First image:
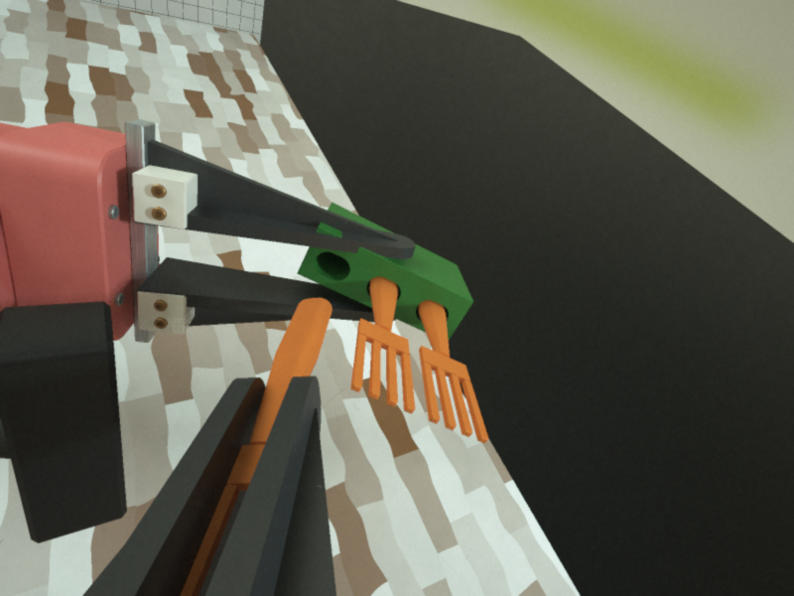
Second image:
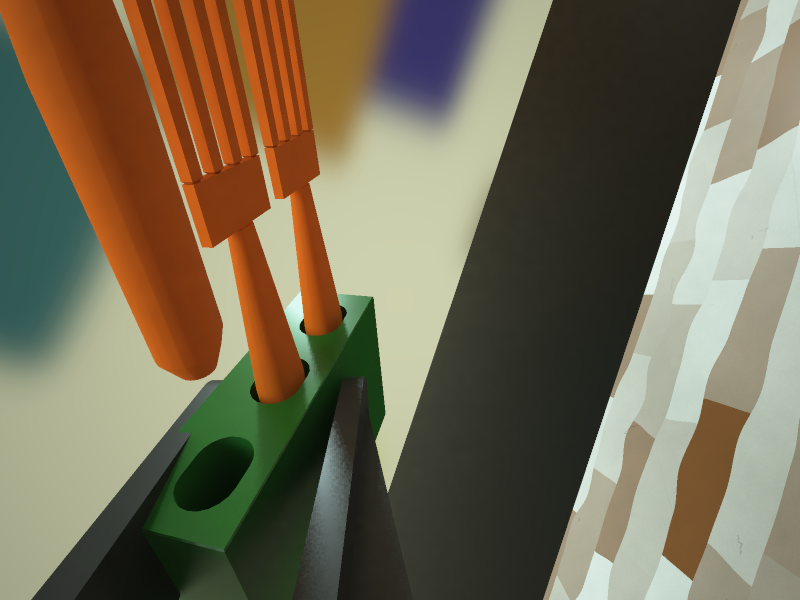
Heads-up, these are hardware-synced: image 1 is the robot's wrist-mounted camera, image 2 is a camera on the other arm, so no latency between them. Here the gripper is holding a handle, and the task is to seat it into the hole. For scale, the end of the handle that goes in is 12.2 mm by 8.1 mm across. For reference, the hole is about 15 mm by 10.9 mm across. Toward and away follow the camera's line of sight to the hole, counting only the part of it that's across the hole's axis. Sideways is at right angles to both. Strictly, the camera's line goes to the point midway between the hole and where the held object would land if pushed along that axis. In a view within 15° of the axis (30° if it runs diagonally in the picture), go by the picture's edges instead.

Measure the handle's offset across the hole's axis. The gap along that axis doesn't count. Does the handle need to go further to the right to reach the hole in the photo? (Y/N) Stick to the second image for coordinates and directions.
N
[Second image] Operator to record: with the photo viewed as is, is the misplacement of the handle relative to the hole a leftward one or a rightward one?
Rightward
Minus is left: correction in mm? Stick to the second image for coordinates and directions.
-3.6 mm
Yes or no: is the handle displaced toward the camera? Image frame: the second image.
Yes
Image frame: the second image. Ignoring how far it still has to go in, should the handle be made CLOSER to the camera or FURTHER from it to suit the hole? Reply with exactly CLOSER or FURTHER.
FURTHER
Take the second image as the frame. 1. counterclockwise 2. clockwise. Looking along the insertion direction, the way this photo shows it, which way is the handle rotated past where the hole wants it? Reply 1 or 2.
1
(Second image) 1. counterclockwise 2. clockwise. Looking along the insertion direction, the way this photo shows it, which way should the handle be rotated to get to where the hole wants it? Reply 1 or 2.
2
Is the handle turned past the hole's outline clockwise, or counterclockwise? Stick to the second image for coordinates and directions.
counterclockwise
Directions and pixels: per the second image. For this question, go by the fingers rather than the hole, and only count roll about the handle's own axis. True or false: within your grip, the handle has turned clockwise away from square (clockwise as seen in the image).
False
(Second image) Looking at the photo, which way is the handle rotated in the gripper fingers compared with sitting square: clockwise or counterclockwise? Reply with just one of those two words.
counterclockwise
